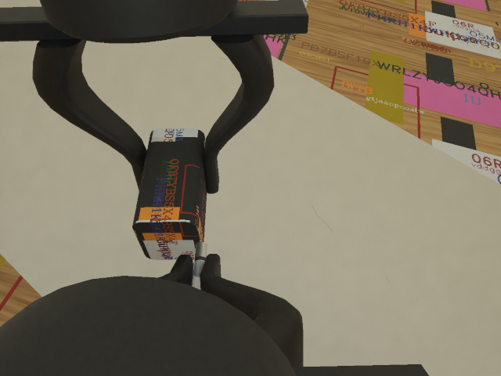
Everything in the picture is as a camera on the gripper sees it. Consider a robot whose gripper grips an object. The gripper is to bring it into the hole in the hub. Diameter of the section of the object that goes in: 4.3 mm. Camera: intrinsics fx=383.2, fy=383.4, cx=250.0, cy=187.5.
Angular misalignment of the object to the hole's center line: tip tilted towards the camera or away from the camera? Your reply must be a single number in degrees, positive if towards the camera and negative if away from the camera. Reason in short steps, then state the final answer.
Tip at (201, 244)
10 mm back along its center line: (199, 268)
If it were straight, that would be at (199, 268)
The difference has a component of 0.0 px towards the camera
At about 1.18 px/mm, that's 0.0 / 1.18 = 0.0 mm
Its rear end leans asin(0.0 / 10) = 0° that way
So: 0

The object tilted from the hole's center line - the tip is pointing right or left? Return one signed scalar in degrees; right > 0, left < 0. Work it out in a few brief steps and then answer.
Tip at (201, 244)
10 mm back along its center line: (199, 268)
If it were straight, that would be at (199, 268)
The difference has a component of 0.0 px left
At about 2.75 px/mm, that's 0.0 / 2.75 = 0.0 mm
Its rear end leans asin(0.0 / 10) = 0° that way
So: 0

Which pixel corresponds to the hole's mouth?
(166, 241)

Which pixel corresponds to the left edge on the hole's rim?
(160, 241)

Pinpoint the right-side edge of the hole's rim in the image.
(172, 242)

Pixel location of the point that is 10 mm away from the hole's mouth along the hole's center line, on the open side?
(163, 265)

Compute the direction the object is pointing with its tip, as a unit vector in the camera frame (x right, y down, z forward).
[-0.02, -0.80, 0.60]

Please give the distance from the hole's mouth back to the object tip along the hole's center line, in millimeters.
0.7 mm

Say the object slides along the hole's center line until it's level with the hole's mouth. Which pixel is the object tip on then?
(201, 242)

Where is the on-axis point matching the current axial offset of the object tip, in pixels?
(166, 243)
